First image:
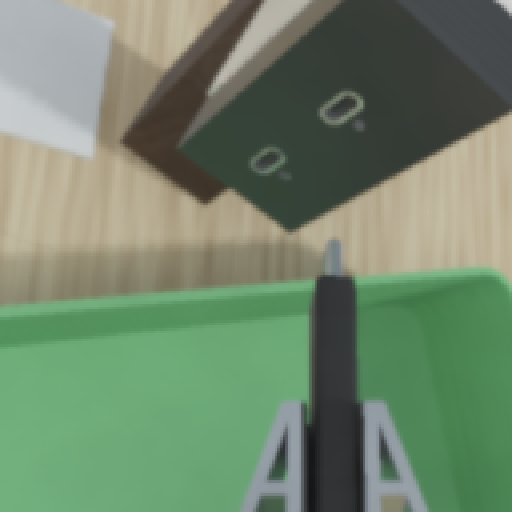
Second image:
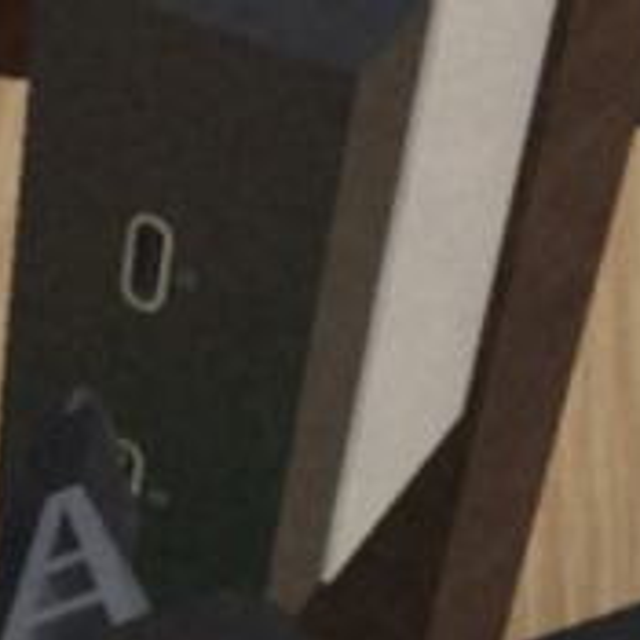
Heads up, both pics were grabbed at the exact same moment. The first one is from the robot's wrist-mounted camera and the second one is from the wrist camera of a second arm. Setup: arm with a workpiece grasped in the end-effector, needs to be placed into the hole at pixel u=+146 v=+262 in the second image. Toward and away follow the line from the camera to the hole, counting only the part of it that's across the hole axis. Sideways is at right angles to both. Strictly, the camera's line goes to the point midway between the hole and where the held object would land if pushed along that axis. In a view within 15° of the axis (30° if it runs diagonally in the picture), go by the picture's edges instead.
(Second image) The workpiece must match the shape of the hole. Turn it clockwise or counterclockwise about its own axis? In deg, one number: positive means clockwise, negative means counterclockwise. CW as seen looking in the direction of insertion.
29
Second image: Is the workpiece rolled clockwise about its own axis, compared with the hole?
No
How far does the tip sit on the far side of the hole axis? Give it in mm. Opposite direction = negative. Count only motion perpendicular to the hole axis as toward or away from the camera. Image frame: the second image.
-6.3
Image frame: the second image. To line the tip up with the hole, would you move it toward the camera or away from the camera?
Away
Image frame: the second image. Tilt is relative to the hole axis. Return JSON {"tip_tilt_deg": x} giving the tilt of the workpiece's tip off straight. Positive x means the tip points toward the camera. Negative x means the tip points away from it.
{"tip_tilt_deg": -19}
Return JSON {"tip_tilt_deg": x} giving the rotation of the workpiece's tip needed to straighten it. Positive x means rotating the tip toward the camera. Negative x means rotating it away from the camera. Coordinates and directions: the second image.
{"tip_tilt_deg": 19}
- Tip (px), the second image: [99, 428]
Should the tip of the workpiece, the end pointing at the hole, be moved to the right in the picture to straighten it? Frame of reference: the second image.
Yes
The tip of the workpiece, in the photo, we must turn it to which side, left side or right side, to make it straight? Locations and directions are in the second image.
right
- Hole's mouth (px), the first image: [340, 108]
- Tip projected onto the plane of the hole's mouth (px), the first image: [388, 134]
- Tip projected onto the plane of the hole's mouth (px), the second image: [238, 270]
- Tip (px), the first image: [332, 252]
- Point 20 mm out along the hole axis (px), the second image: [34, 386]
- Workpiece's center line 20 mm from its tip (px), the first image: [332, 373]
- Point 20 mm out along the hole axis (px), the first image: [293, 199]
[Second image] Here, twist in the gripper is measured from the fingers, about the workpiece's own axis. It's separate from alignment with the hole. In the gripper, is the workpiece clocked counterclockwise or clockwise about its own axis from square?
Clockwise
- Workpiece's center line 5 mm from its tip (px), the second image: [90, 458]
